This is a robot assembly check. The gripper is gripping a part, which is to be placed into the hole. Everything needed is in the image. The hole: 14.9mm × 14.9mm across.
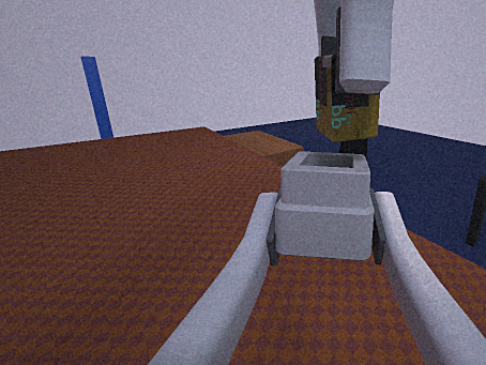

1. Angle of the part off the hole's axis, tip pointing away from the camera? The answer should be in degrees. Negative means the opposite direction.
9
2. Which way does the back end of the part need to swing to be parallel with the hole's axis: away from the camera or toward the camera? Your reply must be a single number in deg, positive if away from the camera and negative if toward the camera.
9
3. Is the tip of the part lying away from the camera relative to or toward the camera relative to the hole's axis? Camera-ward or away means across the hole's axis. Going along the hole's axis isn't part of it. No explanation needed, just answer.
away
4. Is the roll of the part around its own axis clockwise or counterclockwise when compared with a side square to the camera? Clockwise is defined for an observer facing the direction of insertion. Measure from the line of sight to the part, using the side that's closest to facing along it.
counterclockwise
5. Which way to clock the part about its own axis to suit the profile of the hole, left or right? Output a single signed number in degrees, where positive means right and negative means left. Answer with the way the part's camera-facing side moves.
-25
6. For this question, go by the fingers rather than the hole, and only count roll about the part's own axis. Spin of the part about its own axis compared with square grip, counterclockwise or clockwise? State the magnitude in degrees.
6 degrees counterclockwise
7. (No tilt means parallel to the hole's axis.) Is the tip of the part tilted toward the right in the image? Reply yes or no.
yes
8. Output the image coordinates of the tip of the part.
(345, 133)
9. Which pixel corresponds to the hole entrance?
(328, 160)
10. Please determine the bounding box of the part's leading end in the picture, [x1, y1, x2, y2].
[319, 127, 374, 142]
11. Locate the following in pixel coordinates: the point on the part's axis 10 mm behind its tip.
(345, 101)
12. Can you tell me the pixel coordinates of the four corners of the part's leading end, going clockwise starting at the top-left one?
(319, 130), (355, 127), (374, 137), (333, 142)
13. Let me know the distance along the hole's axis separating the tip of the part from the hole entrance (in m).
0.0078
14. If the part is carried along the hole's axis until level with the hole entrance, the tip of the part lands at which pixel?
(344, 158)
